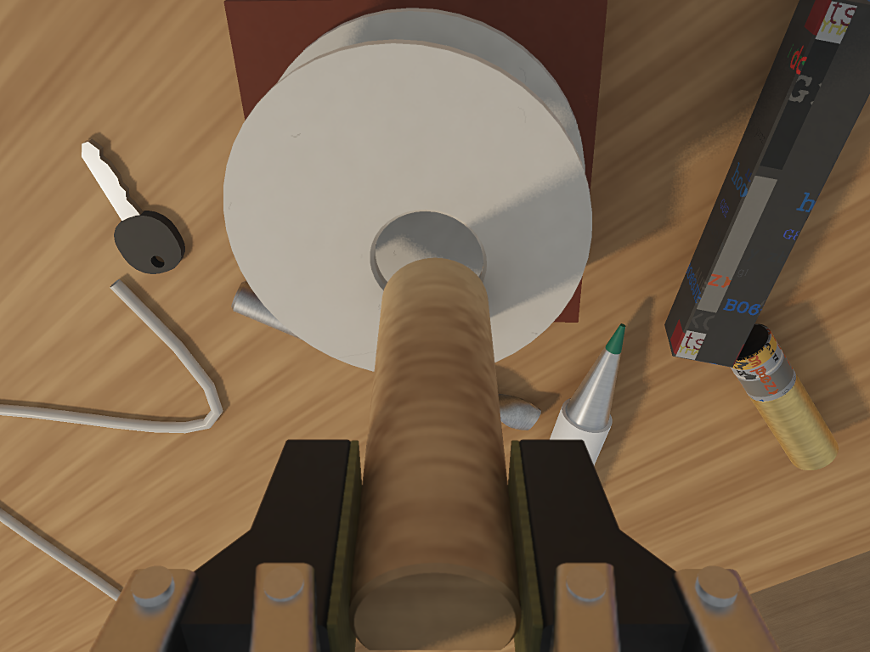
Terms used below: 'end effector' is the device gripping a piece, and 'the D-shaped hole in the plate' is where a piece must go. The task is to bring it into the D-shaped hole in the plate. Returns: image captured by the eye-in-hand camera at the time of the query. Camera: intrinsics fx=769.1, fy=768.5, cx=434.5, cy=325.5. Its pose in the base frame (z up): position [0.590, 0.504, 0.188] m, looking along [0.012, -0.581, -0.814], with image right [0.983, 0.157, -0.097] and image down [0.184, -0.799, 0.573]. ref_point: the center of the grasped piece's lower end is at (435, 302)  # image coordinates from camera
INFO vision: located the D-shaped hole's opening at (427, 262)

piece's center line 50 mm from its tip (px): (435, 473)
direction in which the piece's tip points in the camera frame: [0.00, -0.56, 0.83]
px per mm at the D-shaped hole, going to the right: 4.8
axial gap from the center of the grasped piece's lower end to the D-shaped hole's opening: 2.1 mm
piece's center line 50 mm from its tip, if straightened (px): (404, 476)
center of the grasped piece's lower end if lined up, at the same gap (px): (426, 268)
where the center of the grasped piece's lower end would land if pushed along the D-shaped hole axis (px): (435, 296)
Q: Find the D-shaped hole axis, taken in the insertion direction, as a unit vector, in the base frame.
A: [0.00, 0.00, -1.00]
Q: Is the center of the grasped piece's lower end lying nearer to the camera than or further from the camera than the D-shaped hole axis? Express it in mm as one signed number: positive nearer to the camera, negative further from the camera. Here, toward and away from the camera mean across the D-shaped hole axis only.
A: -7.9
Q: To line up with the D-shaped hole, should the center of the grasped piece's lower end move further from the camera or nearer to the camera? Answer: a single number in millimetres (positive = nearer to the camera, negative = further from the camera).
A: 7.9
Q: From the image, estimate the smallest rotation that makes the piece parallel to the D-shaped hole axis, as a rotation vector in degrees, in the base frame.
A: [2, -5, 0]
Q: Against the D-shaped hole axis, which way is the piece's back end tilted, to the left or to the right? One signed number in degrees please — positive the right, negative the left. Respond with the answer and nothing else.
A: 5
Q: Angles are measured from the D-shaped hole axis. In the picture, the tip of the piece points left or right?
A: left
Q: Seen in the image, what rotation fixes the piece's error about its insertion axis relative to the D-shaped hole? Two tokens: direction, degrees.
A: anticlockwise 2
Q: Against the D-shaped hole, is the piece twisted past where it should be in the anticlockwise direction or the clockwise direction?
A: clockwise
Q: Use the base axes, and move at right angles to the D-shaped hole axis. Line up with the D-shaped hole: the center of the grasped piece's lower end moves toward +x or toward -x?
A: -x
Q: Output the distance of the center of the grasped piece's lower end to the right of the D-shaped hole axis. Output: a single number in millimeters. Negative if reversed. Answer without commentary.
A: 3.0
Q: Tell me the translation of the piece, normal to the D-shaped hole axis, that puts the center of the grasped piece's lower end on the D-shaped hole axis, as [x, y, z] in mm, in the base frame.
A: [-3.0, 7.9, 0.0]
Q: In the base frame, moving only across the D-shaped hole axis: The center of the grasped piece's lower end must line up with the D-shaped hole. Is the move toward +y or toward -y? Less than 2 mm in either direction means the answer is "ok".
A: +y
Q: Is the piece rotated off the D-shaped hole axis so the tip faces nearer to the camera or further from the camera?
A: further
